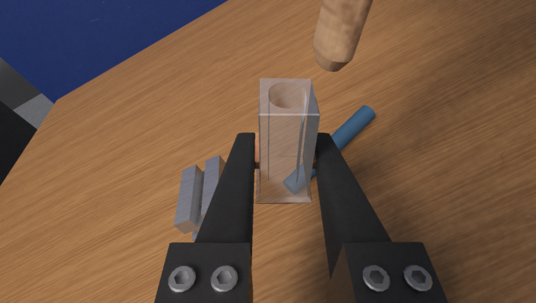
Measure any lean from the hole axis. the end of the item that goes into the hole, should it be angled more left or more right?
right
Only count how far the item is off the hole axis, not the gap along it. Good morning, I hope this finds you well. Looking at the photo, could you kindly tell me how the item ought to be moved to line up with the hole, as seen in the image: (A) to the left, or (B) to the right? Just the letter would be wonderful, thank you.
A
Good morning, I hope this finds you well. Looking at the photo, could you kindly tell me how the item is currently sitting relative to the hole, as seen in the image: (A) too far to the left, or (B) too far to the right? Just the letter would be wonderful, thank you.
B
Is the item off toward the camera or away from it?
toward
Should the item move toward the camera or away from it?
away
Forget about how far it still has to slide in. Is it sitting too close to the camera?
Yes
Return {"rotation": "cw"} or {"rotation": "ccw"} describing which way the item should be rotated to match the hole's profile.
{"rotation": "cw"}
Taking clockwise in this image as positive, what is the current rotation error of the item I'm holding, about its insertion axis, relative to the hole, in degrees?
-17°
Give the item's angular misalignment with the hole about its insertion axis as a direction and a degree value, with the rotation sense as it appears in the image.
anticlockwise 17 deg
